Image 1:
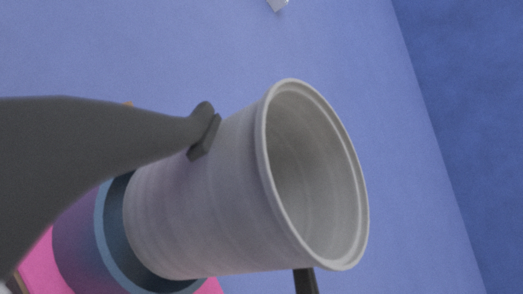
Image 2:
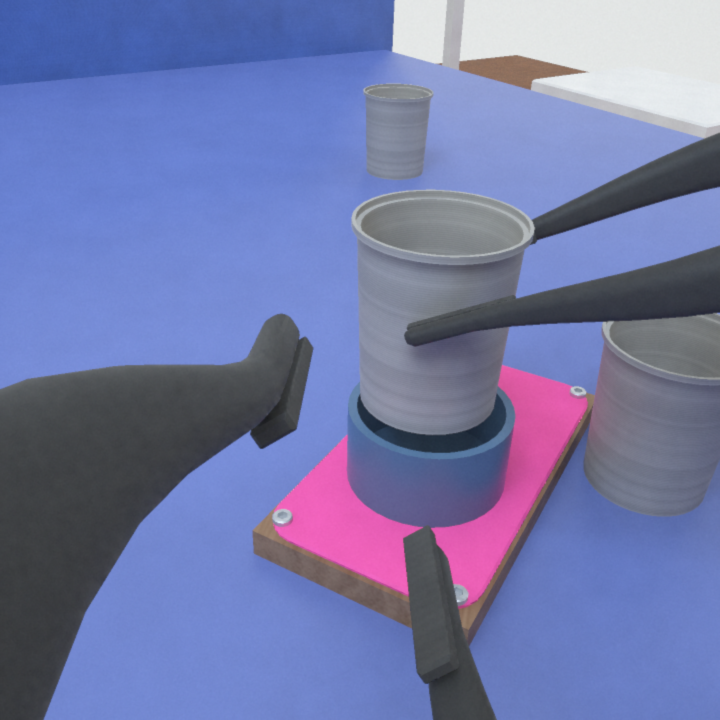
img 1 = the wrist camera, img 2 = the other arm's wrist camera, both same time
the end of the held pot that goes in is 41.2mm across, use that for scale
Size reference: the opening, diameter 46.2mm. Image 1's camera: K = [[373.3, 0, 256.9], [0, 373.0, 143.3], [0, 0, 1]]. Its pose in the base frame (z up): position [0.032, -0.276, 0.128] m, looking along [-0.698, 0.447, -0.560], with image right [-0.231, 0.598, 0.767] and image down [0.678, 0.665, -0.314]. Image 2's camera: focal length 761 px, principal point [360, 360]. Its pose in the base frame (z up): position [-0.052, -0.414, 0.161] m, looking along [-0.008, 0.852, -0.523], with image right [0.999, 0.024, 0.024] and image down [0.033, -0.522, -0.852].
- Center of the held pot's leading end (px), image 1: [178, 215]
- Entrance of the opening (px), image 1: [167, 220]
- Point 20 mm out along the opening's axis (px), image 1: [208, 207]
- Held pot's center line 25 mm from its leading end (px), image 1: [232, 197]
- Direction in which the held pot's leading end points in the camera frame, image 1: [-0.77, 0.31, 0.56]
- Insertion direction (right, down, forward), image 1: [-0.77, 0.31, 0.56]
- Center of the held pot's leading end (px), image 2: [427, 393]
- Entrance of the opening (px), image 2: [431, 406]
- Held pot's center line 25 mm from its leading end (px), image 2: [433, 322]
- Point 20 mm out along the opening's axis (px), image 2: [436, 351]
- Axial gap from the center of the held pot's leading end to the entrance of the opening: 4.2 mm
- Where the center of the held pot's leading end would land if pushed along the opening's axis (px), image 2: [426, 405]
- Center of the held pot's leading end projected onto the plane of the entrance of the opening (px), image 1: [170, 217]
